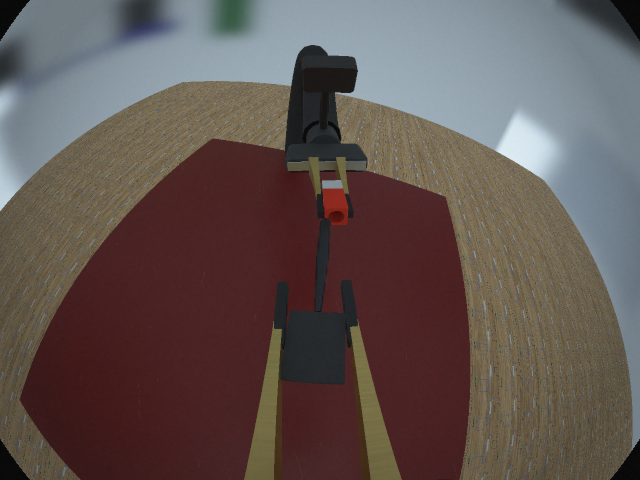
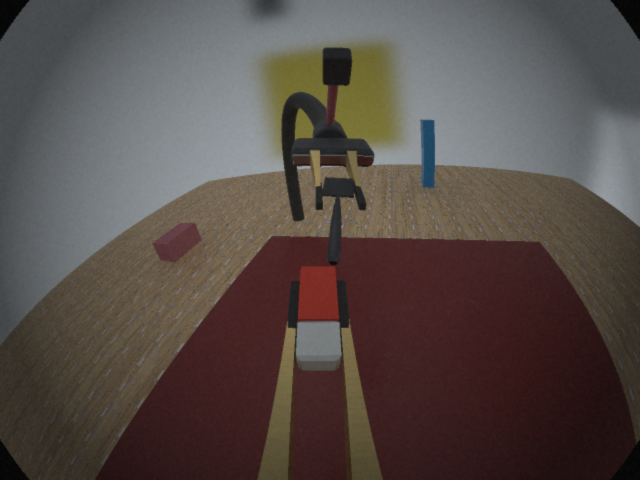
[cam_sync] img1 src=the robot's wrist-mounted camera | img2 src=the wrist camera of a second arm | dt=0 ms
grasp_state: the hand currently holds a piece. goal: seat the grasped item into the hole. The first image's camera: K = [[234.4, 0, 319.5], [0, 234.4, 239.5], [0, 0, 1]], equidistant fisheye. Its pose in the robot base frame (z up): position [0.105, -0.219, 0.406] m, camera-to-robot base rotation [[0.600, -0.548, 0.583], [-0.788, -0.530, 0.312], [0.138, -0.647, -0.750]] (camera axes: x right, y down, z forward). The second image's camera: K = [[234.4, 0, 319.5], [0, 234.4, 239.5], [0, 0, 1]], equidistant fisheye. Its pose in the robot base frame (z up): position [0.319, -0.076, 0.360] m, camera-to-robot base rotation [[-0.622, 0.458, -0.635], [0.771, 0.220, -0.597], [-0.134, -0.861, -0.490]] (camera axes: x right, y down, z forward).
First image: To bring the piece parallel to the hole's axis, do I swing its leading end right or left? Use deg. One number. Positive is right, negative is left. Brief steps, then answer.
Leading end at (325, 219)
50 mm back along its center line: (322, 263)
If it were straight, that would be at (330, 263)
The difference has a component of 8.1 px left
At about 1.53 px/mm, that's 8.1 / 1.53 = 5.3 mm
Its tail end leans asin(5.3 / 50) = 6° that way, so its leading end points right
Answer: -6
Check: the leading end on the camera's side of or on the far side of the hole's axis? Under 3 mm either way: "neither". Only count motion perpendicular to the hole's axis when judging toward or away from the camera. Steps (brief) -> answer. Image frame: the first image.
The first image: leading end at (325, 219), hole at (336, 216)
The second image: leading end at (333, 263), hole at (318, 275)
Let g be the gap along the axis, d the offset away from the first image's camera, and s the offset to the right in the first image
s ≈ -9.1 mm
In the first image it looks 0.9 mm out along the axis: 0.57 g + 0.82 d + 0.03 s = 0.9
In the second image it looks 8.0 mm out along the axis: 0.75 g - 0.66 d + 0.09 s = 8.0
Solving: g = 8.1 mm, d = -4.2 mm
Answer: Camera's side
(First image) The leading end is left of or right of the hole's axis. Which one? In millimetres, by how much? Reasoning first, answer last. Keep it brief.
Leading end at (325, 219), hole at (336, 216)
Gap along the axis ≈ 8.2 mm
Pushed straight in, it lands at (325, 214)
Its miss has a component of 10.7 px left
Scale that way ≈ 1.18 px/mm
Offset = 10.7 / 1.18 = 9.1 mm
Answer: 9.1 mm left
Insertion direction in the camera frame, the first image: [-0.04, -0.64, 0.77]
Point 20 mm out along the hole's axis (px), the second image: (317, 253)
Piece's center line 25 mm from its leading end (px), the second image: (335, 238)
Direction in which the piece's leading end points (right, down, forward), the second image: [-0.09, 0.63, -0.77]
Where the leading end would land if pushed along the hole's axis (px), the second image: (333, 272)
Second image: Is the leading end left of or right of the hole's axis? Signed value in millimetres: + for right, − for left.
9.7
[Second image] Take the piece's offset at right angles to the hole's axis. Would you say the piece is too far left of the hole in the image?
No
